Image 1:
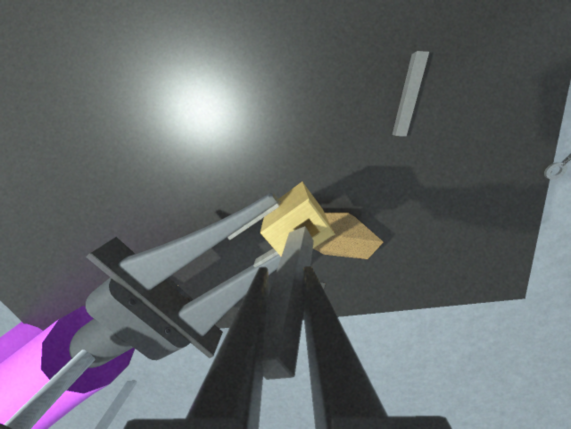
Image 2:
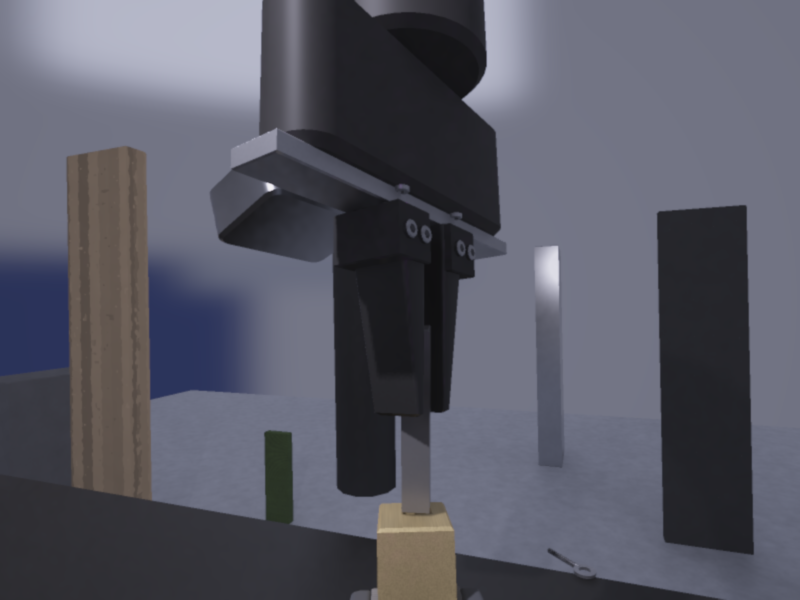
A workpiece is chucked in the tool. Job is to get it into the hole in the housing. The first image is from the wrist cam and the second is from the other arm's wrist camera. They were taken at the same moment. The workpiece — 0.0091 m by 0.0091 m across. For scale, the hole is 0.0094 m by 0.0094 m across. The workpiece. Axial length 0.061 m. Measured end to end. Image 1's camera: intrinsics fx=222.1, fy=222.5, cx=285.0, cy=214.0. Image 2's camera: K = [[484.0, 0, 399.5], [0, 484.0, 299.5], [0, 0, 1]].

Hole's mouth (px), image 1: [306, 230]
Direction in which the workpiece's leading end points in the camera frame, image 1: [0.19, -0.48, 0.85]
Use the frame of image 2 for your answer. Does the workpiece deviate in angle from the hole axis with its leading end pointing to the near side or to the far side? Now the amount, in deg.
15 deg to the far side
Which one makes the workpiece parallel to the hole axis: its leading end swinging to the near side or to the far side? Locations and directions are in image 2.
Near side
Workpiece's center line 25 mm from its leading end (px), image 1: [293, 271]
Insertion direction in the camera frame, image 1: [-0.01, -0.34, 0.94]
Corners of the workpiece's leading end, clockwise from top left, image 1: [290, 232], [305, 226], [312, 239], [298, 245]
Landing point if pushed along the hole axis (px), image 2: [416, 512]
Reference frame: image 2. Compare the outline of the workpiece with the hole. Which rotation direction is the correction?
Counterclockwise
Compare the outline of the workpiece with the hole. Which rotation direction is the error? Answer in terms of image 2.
Clockwise
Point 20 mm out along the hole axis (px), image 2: [414, 449]
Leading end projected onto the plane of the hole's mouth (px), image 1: [301, 234]
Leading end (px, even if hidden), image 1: [301, 236]
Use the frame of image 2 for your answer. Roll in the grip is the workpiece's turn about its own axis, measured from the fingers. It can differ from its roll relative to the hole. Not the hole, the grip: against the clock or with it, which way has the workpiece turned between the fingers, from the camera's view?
against
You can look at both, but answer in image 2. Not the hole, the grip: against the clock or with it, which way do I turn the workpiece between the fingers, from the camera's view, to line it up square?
with
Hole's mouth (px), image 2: [416, 509]
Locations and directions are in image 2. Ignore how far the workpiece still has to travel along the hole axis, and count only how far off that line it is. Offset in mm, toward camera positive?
3 mm
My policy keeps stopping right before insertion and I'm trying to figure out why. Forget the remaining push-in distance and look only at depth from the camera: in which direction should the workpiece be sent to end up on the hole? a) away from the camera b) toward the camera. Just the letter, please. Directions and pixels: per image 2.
a
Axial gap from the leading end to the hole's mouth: 2 mm
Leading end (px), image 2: [416, 506]
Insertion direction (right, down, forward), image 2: [0.02, 0.99, -0.14]
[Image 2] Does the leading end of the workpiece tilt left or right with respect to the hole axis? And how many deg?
1 deg left
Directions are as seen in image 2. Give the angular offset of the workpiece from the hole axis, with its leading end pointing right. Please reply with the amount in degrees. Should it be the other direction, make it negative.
-1
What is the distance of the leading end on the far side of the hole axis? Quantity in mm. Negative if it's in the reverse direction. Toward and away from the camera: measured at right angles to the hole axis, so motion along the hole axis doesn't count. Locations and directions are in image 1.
1
